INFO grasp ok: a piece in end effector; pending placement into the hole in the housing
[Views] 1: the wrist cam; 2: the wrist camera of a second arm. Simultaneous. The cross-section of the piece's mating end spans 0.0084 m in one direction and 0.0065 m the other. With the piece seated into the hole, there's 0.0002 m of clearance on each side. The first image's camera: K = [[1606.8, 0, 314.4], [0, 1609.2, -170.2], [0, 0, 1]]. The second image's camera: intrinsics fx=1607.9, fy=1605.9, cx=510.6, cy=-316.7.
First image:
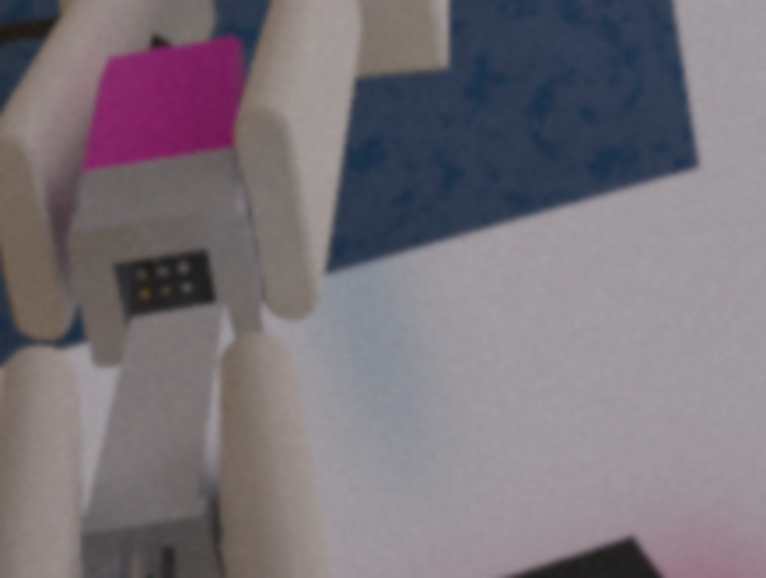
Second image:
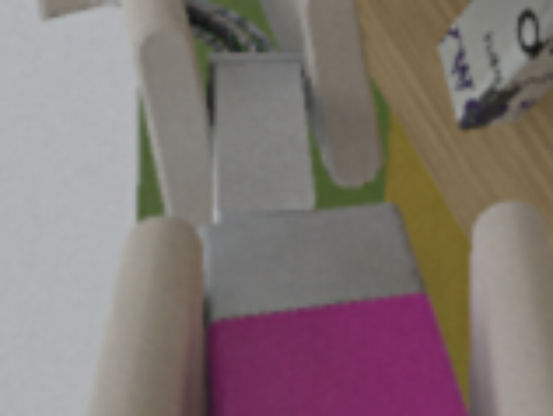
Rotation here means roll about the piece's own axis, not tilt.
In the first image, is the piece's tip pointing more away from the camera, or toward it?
Away
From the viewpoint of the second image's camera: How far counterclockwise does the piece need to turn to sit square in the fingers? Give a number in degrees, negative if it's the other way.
12
